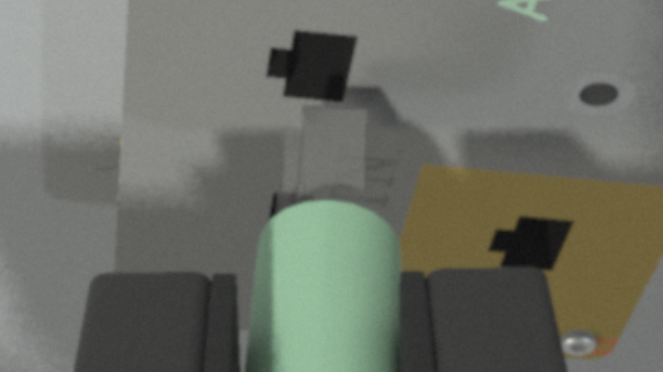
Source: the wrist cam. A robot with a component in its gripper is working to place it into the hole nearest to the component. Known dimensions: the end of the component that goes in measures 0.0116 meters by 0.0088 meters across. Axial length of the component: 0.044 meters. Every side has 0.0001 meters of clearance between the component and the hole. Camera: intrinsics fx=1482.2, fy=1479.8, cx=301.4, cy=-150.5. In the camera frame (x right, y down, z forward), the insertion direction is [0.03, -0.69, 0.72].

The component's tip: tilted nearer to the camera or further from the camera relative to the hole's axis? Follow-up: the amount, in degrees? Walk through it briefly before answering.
Tip at (335, 147)
20 mm back along its center line: (327, 292)
If it were straight, that would be at (332, 318)
The difference has a component of 21.3 px nearer to the camera
At about 5.25 px/mm, that's 21.3 / 5.25 = 4.1 mm
Its rear end leans asin(4.1 / 20) = 12° that way, so its tip points further from the camera
So: 12° further
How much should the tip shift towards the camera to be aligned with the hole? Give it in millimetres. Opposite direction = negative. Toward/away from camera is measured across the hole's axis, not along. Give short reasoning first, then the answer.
Tip at (335, 147), hole at (319, 67)
Gap along the axis ≈ 7.6 mm
Pushed straight in, it lands at (336, 90)
Its miss has a component of 23.1 px further from the camera
Scale that way ≈ 5.57 px/mm
Offset = 23.1 / 5.57 = 4.1 mm
So: 4.1
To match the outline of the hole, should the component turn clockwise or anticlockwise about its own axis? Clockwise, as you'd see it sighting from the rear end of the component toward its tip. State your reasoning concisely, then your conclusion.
Across its tip, its midline runs from (294, 146) to (376, 149)
Matched to the hole, that would run from (294, 142) to (375, 153)
So it's rolled about 8° anticlockwise
So: clockwise
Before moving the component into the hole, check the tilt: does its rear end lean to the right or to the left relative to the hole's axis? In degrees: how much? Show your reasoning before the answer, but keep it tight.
Tip at (335, 147)
20 mm back along its center line: (327, 292)
If it were straight, that would be at (332, 318)
The difference has a component of 5.4 px to the left
At about 10.29 px/mm, that's 5.4 / 10.29 = 0.5 mm
Its rear end leans asin(0.5 / 20) = 1° that way, so its tip points to the right
So: 1° left
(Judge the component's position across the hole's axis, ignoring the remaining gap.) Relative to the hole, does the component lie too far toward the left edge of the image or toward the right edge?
It lies too far toward the right edge.
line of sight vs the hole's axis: 52°
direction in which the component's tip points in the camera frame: [0.06, -0.53, 0.85]
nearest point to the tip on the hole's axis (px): (317, 124)
